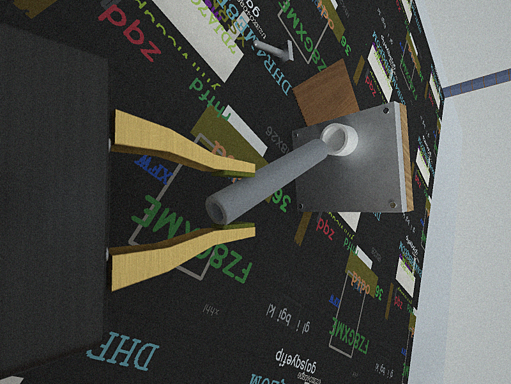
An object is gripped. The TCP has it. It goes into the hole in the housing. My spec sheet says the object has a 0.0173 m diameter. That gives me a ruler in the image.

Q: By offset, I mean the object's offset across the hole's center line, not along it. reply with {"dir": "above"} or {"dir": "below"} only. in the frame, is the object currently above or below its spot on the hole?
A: {"dir": "below"}
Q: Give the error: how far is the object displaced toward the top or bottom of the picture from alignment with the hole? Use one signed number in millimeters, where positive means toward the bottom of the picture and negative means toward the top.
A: +9.5 mm
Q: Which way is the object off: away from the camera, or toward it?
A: away
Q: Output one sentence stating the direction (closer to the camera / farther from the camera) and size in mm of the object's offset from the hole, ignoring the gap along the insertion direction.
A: The object is 5.6 mm farther from the camera.
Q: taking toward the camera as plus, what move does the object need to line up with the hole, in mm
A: +5.6 mm
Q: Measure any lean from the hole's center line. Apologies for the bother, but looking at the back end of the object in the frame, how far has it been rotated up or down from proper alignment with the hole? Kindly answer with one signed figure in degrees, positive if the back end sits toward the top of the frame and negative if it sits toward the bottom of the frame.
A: -20°
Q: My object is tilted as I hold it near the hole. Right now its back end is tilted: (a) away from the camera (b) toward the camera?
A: b
